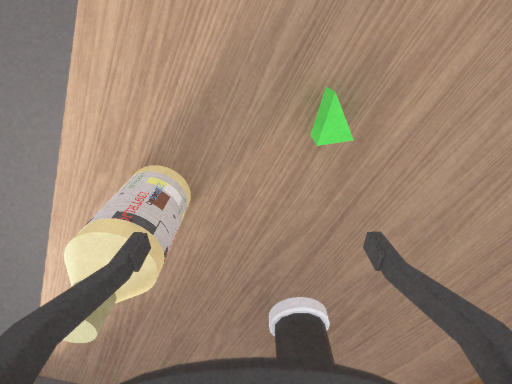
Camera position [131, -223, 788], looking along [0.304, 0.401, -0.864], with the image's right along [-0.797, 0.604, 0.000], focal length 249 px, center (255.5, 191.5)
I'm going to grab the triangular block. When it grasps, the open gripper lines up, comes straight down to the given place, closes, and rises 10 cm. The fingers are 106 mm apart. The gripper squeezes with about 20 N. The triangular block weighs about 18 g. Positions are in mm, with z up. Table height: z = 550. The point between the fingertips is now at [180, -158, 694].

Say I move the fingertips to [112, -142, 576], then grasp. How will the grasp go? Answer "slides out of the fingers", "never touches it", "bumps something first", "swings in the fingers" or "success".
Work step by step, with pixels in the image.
Open fingertips: [269, 120] and [394, 119]
Their height above the table: 26 mm
Way in: clear.
The fingers overlap it by 5 mm from their tips.
Width at the pads: 20 mm
Once gripped, the pads press on it about 20° from head-on.
Weight: about 18 g
Center of mass: [330, 122], 4 mm horizontally from the middle of where it's gripped
The pads can hold that.
Answer: success
